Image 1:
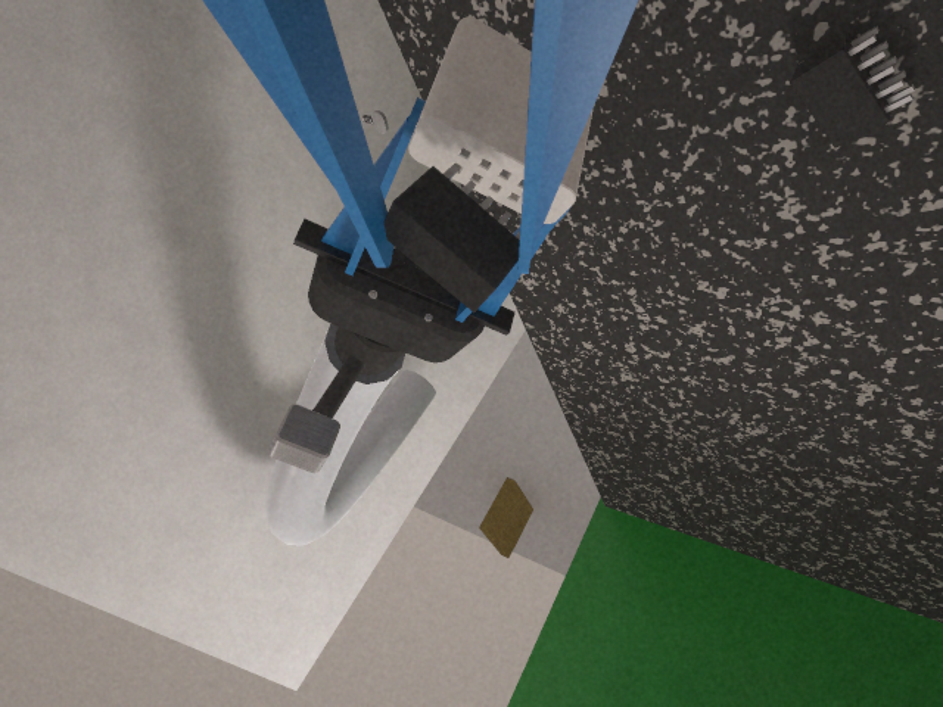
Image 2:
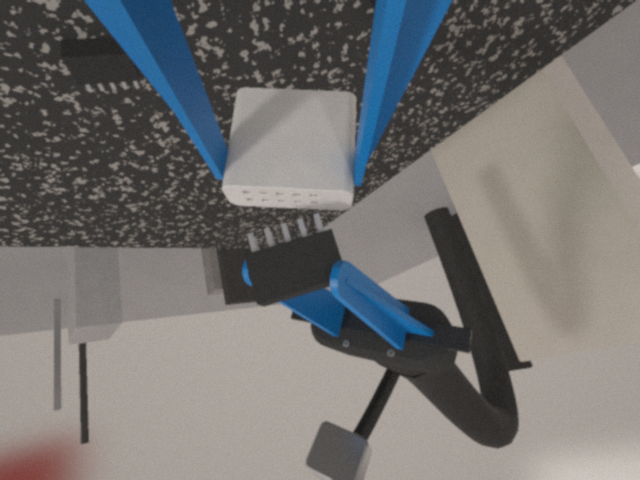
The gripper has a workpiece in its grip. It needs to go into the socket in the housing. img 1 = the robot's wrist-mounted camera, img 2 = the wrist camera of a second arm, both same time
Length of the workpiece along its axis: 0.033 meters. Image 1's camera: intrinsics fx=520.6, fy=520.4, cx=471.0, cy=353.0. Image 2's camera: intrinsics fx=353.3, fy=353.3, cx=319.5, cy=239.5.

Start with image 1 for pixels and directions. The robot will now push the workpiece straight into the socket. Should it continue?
No. Tilt the workpiece's back end 19° right and 8° away from the camera, pivoting on its leading end. Move the workpiece 3 mm right and 1 mm away from the camera. Then guide it straight in.

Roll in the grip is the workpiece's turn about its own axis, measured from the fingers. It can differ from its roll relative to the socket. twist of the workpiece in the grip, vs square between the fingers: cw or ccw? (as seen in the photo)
cw
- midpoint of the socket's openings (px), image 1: (499, 181)
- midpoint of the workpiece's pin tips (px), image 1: (485, 206)
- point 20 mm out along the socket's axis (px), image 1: (488, 223)
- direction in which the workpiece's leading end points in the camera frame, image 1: [0.50, -0.67, 0.54]
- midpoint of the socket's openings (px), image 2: (281, 198)
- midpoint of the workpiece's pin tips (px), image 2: (284, 226)
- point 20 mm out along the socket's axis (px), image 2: (277, 236)
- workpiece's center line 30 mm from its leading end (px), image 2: (301, 286)
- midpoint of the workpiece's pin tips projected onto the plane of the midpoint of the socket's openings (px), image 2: (286, 198)
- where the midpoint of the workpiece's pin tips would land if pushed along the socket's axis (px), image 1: (493, 176)
